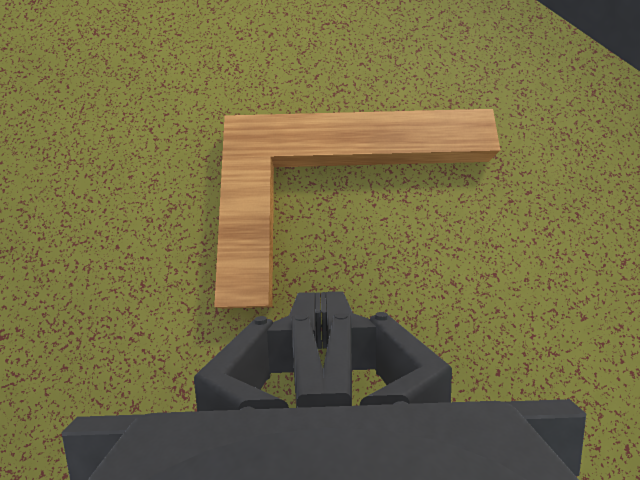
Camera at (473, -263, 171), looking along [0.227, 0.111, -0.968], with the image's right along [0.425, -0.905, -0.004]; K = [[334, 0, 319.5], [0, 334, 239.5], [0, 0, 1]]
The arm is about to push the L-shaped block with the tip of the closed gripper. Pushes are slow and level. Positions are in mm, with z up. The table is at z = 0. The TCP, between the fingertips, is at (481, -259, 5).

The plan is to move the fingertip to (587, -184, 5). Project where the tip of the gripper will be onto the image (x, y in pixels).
(281, 85)

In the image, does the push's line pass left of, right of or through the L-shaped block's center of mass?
Left of it

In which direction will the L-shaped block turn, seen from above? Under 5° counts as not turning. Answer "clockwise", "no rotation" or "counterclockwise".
clockwise

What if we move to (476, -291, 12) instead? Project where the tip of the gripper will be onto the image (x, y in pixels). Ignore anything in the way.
(379, 346)

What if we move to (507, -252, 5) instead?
(329, 255)
